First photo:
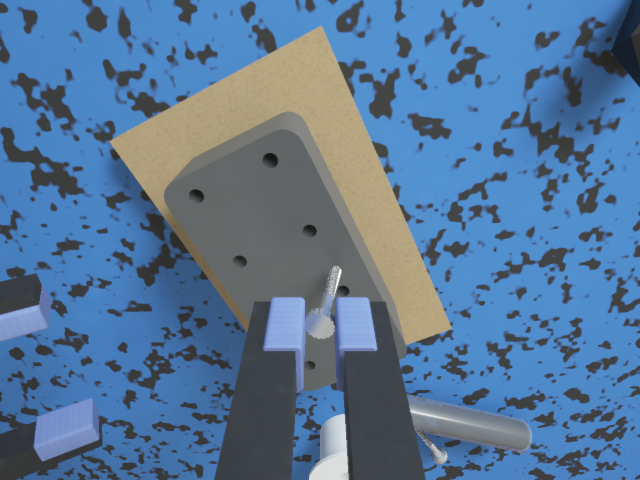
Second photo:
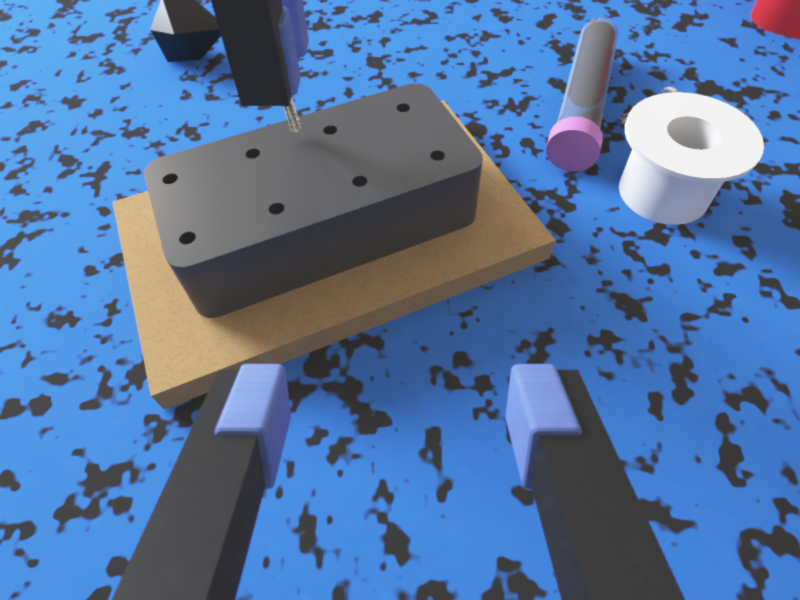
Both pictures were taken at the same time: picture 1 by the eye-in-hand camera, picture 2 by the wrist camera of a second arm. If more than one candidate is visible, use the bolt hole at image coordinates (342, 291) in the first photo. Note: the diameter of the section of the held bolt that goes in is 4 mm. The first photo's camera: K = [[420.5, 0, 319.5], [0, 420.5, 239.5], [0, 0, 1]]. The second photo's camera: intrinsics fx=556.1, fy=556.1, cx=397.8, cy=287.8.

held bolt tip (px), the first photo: (336, 270)
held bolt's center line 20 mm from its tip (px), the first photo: (326, 302)
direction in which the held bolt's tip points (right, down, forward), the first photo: [0.19, -0.45, 0.87]
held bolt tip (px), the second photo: (295, 127)
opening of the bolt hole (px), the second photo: (330, 129)
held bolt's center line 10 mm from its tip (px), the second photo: (289, 107)
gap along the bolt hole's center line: 3.2 mm
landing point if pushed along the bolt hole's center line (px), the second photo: (297, 135)
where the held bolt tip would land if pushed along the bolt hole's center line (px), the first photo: (335, 265)
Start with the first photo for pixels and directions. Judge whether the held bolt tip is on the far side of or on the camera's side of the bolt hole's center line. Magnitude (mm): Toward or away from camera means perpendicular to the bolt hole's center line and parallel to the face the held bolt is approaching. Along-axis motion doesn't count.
11.7 mm to the camera's side
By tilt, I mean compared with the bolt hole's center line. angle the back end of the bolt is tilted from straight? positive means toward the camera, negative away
+2°
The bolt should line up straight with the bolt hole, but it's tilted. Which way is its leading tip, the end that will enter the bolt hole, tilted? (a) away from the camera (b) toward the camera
a
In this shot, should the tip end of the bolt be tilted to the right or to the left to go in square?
It should be tilted to the left.
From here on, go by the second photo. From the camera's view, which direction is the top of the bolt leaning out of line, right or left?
Left
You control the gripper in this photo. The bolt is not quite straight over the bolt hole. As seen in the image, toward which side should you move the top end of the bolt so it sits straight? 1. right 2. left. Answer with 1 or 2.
1
